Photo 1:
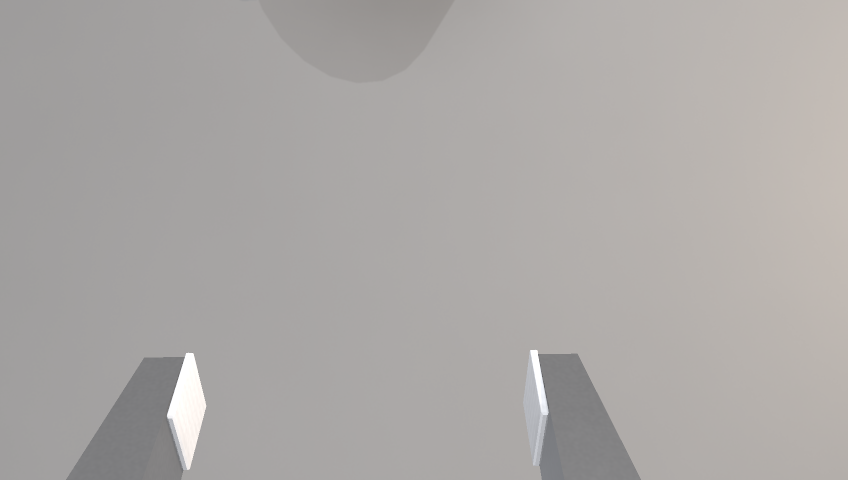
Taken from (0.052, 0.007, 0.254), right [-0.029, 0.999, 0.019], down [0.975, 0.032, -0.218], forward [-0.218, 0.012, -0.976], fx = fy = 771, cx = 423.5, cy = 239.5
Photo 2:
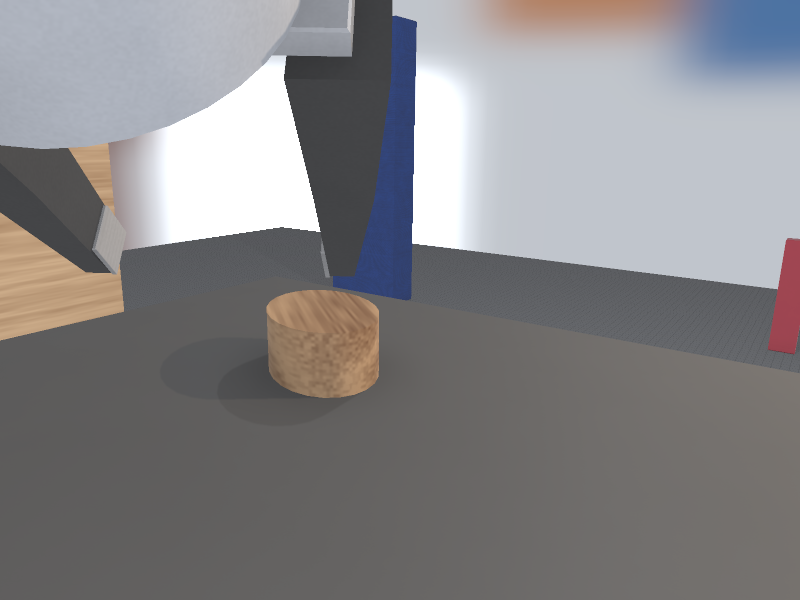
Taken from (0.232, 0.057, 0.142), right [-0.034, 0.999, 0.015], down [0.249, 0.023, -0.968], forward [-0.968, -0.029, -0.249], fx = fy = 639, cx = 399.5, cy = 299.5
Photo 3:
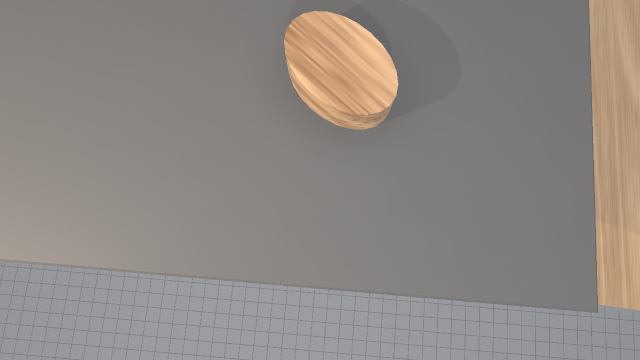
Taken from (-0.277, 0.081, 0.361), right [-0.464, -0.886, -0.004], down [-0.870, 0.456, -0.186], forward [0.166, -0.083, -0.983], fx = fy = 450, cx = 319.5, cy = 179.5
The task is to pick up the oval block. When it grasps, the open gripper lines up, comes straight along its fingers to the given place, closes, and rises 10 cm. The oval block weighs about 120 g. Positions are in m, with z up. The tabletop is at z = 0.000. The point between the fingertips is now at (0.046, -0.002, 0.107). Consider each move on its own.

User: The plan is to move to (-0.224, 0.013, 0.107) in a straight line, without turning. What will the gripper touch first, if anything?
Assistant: Nothing

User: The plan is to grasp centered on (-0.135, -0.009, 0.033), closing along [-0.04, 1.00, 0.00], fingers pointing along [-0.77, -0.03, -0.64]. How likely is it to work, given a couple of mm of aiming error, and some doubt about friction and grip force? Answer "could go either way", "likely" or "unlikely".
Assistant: unlikely

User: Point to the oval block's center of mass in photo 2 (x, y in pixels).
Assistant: (322, 338)
